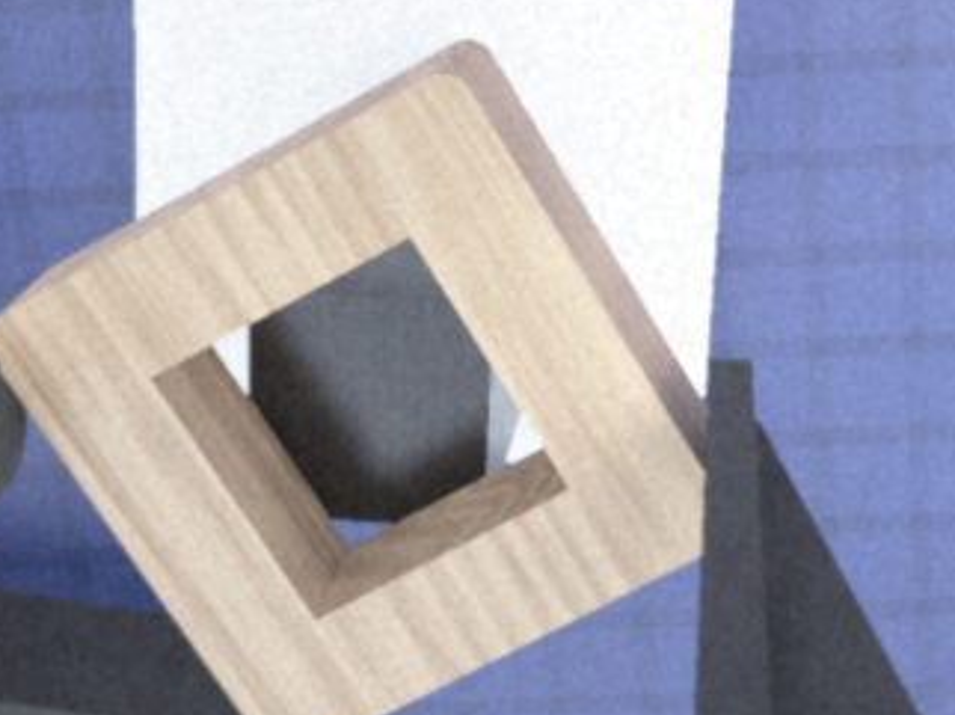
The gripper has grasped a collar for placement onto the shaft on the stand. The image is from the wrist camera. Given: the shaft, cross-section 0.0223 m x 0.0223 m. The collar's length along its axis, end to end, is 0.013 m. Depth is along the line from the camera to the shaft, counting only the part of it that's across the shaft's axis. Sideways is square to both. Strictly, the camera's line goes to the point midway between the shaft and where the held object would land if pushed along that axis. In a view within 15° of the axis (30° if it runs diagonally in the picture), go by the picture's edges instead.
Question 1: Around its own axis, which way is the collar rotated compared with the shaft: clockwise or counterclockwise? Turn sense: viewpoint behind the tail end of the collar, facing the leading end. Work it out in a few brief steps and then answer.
Across its leading end, its midline runs from (251, 155) to (525, 578)
Matched to the shaft, that would run from (399, 123) to (386, 605)
So it's rolled about 33° counterclockwise
=> counterclockwise

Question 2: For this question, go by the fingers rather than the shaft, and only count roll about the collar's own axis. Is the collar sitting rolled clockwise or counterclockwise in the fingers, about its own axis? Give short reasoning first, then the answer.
Across its leading end, its midline runs from (251, 155) to (525, 578)
Square in the fingers, that would run from (379, 122) to (404, 606)
So it's rolled about 29° counterclockwise
=> counterclockwise

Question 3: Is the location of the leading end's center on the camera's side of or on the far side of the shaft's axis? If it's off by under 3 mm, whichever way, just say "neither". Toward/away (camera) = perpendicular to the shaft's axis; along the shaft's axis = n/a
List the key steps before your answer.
Leading end at (392, 373), shaft at (368, 411)
Gap along the axis ≈ 2.0 mm
Pushed straight on, it lands at (396, 365)
Its miss has a component of 54.3 px towards the camera
Scale that way ≈ 10.11 px/mm
Offset = 54.3 / 10.11 = 5.4 mm
=> camera's side
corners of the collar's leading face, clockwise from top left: (32, 277), (478, 27), (745, 467), (314, 686)
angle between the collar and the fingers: 2°
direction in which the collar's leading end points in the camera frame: [0.02, -0.27, 0.96]
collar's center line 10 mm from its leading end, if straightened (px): (370, 416)
